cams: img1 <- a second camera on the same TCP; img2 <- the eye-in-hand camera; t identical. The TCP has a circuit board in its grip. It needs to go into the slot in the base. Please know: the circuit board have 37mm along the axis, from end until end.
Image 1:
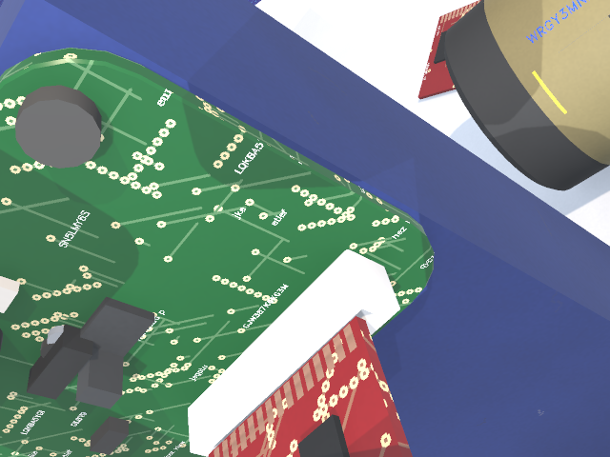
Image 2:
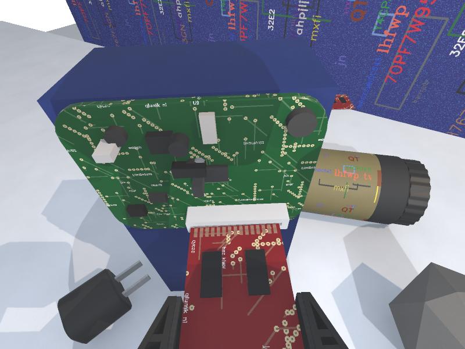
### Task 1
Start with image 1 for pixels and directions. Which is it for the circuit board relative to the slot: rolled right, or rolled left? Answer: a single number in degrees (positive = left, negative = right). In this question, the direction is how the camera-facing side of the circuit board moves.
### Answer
0
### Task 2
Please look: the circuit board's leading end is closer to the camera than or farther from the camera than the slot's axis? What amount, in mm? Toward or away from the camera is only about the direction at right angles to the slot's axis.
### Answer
0 mm
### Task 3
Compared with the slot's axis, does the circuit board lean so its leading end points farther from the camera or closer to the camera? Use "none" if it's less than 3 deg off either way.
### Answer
none
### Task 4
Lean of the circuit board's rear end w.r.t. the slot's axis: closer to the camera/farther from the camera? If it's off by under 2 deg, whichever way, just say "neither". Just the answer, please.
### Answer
neither
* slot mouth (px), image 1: [287, 385]
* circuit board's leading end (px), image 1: [280, 391]
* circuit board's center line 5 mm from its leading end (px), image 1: [287, 424]
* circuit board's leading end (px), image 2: [234, 226]
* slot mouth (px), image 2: [237, 226]
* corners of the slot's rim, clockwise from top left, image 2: [193, 226], [281, 222], [281, 225], [193, 229]
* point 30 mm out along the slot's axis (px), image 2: [241, 321]
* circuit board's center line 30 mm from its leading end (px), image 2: [239, 322]
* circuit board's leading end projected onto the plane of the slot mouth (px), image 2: [234, 225]
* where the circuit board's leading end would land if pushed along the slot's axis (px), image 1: [280, 388]
